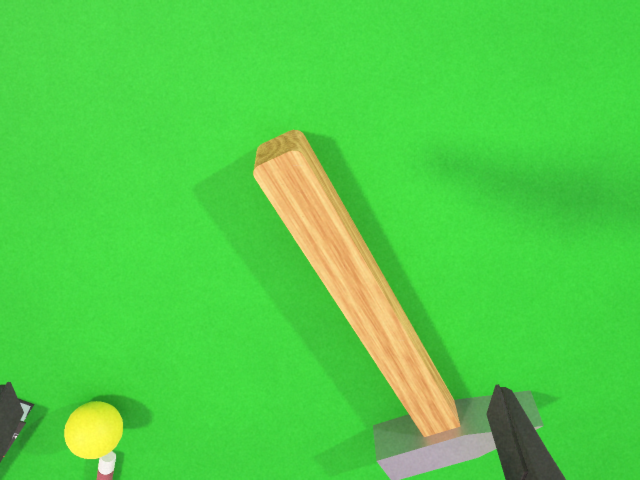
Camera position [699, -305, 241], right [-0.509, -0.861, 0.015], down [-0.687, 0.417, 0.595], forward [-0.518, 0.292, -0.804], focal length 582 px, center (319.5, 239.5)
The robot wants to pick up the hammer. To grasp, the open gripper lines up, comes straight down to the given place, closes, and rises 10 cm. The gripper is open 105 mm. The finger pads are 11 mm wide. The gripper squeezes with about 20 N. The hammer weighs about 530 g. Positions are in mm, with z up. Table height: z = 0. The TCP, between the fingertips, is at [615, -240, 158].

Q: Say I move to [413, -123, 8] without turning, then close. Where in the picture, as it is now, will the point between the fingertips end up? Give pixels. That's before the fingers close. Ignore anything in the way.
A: [298, 440]

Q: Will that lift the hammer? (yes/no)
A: no
